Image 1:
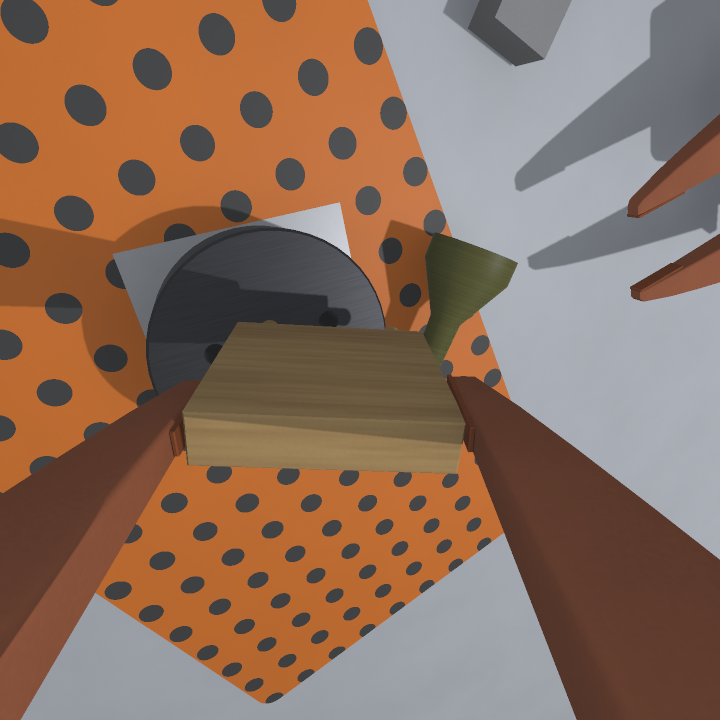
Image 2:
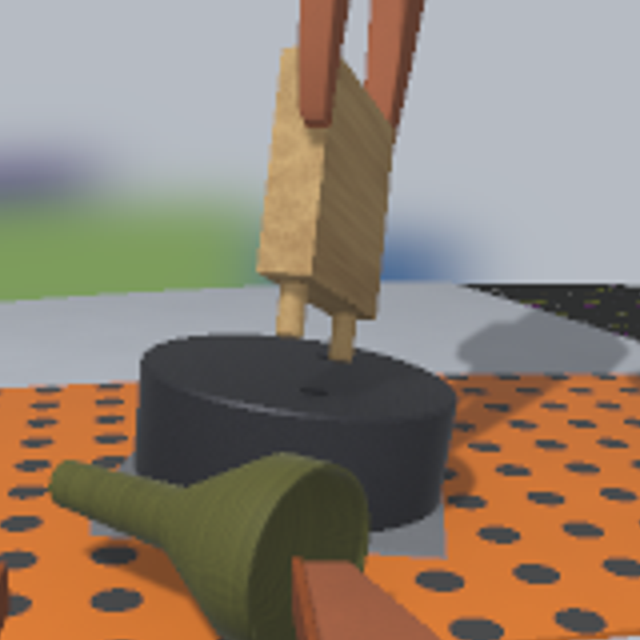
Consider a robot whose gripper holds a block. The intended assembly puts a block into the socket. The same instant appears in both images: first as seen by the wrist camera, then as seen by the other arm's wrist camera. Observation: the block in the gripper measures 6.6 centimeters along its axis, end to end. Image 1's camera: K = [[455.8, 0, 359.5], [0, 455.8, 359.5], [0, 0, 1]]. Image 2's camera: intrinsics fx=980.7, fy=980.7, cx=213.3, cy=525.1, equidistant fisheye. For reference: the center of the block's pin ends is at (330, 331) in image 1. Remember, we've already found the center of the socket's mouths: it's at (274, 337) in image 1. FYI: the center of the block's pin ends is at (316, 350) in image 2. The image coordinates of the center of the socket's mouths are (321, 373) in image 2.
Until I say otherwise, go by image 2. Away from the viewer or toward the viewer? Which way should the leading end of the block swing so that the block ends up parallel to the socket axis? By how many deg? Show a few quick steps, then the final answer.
If it were straight, the block would be seen about 78° from end-on
It's seen about 97° from end-on
Its back end leans 97 - 78 = 19° away from the viewer, so its leading end points toward the viewer
Answer: away, 19°
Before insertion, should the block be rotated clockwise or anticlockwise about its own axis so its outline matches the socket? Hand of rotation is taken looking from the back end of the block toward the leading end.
anticlockwise
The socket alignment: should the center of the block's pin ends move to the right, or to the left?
right
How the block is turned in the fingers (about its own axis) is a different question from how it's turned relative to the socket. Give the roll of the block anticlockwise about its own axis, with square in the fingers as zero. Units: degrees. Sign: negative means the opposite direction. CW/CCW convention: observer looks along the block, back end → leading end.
-5
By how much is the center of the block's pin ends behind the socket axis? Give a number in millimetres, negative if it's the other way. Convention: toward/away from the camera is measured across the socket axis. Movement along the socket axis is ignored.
-17.3
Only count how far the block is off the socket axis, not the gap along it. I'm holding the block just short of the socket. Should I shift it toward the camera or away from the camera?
I should shift it away from the camera.
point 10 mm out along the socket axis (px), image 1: (279, 344)
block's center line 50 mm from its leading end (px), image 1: (327, 406)
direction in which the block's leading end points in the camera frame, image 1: [-0.04, -0.40, 0.92]
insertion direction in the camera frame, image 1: [-0.35, -0.29, 0.89]
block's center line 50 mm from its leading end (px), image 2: (338, 150)
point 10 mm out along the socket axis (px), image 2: (326, 335)
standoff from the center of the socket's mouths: 9.5 mm
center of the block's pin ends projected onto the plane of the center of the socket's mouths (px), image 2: (311, 388)
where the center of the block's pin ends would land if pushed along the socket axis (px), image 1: (323, 325)
